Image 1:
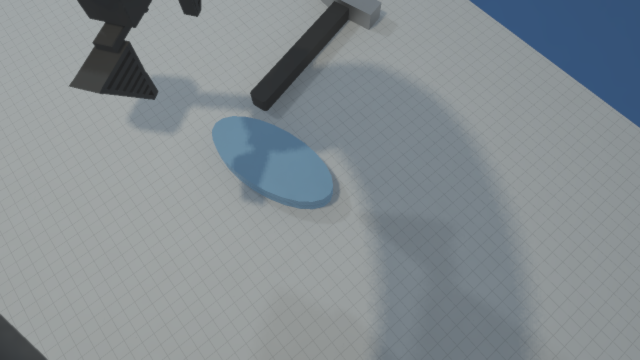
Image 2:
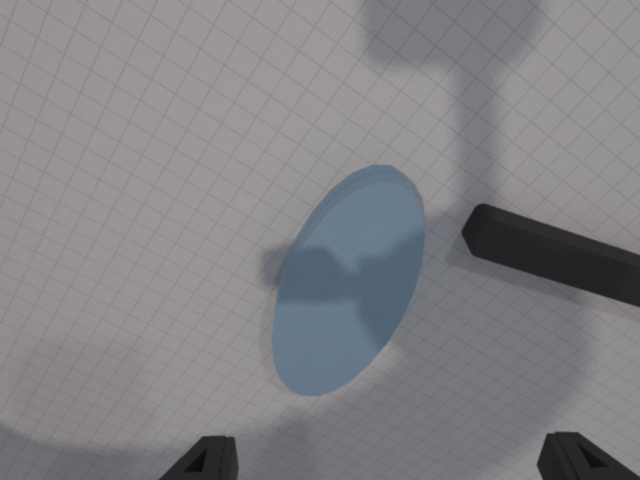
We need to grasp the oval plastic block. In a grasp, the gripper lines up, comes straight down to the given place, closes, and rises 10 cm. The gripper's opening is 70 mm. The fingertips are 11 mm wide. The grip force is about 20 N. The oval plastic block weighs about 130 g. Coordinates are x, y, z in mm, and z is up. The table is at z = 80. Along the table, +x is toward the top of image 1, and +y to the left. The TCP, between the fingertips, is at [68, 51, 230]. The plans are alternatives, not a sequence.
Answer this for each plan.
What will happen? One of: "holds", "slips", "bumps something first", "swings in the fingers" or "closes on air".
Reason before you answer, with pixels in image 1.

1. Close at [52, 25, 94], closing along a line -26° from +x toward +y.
Open fingertips: [223, 186] and [259, 130]
Their height above the table: 14 mm
Way in: a finger hits the oval plastic block at [254, 124].
Answer: bumps something first

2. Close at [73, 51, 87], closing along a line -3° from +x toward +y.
Open fingertips: [214, 172] and [224, 113]
Their height above the table: 7 mm
Way in: clear.
The fingers overlap it by 13 mm from their tips.
They meet a corner or a slope.
That's too steep for friction to hold.
Answer: slips
